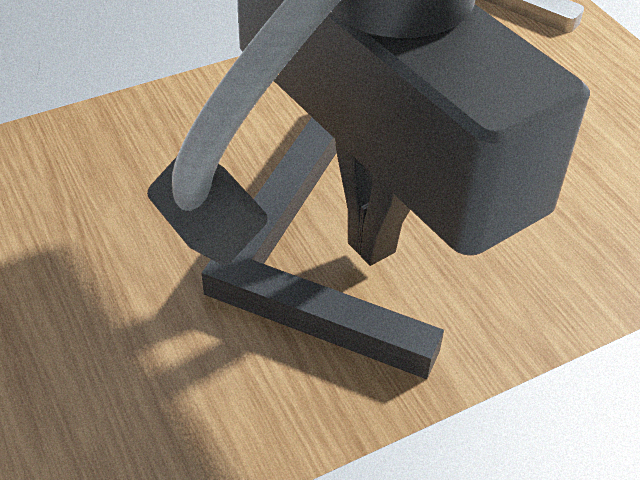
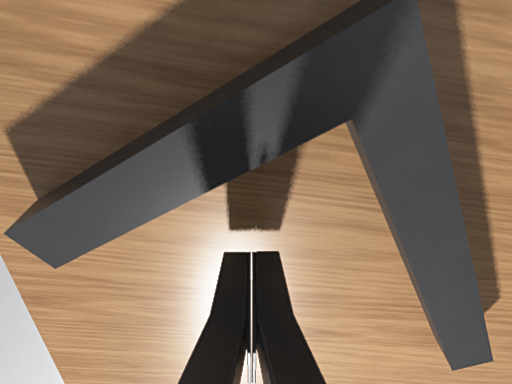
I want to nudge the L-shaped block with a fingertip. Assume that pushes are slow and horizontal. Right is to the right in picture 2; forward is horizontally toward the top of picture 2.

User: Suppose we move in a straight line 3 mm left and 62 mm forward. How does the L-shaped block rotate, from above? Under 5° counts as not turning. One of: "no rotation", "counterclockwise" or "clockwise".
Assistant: clockwise
